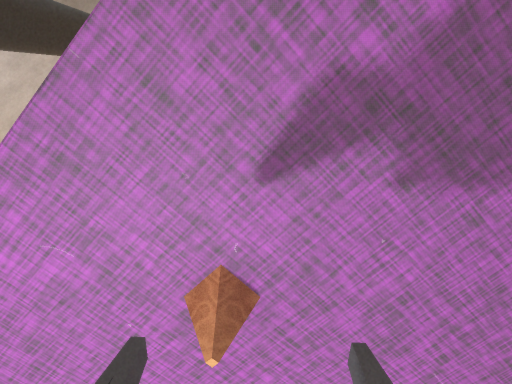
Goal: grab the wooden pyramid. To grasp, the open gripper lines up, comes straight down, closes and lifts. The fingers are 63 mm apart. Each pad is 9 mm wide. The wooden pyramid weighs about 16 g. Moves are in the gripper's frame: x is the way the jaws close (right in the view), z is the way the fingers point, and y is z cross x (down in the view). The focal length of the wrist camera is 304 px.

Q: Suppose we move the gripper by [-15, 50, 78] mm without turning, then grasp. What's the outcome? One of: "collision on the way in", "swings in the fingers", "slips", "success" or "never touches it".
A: slips

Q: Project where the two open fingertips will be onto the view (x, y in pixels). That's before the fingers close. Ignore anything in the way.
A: [173, 301] and [277, 304]

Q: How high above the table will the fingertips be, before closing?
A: 21 mm

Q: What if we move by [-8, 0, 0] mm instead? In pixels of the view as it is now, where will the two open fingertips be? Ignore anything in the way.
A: [119, 347] and [322, 352]

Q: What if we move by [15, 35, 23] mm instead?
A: [208, 363] and [357, 367]

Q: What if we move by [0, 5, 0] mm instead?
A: [148, 359] and [347, 365]
